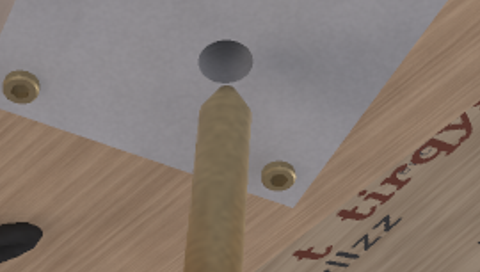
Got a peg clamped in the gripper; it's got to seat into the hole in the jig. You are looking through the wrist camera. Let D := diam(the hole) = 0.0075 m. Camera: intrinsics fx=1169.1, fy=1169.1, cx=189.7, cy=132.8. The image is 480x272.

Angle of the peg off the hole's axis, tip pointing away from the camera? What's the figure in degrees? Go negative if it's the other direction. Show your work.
If it were straight, the peg would be seen about 40° from end-on
It's seen about 46° from end-on
Its tail end leans 46 - 40 = 6° farther from the camera, so its tip points closer to the camera
Answer: -6
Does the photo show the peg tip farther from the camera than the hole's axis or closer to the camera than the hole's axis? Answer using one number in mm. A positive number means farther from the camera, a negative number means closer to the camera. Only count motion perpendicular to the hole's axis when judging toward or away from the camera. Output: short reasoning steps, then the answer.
Tip at (227, 91), hole at (225, 62)
Gap along the axis ≈ 7.3 mm
Pushed straight in, it lands at (225, 57)
Its miss has a component of 4.3 px closer to the camera
Scale that way ≈ 5.78 px/mm
Offset = 4.3 / 5.78 = 0.7 mm
Answer: -0.7
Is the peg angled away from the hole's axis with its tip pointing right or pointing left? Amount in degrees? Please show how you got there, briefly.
Tip at (227, 91)
20 mm back along its center line: (217, 210)
If it were straight, that would be at (231, 198)
The difference has a component of 13.8 px left
At about 8.36 px/mm, that's 13.8 / 8.36 = 1.7 mm
Its tail end leans asin(1.7 / 20) = 5° that way, so its tip points right
Answer: 5° right
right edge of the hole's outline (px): (253, 60)
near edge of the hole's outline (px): (224, 40)
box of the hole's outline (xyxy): [198, 40, 253, 83]
